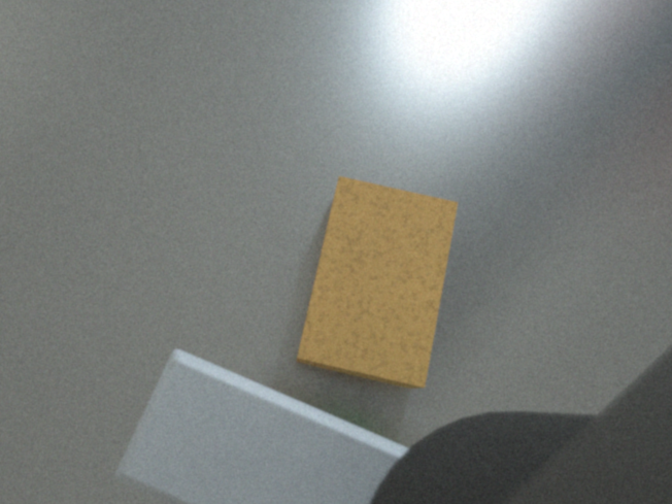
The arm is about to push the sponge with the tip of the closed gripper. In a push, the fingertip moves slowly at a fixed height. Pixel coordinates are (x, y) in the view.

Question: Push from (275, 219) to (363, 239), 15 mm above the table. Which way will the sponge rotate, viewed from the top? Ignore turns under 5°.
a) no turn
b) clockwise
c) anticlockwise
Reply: b
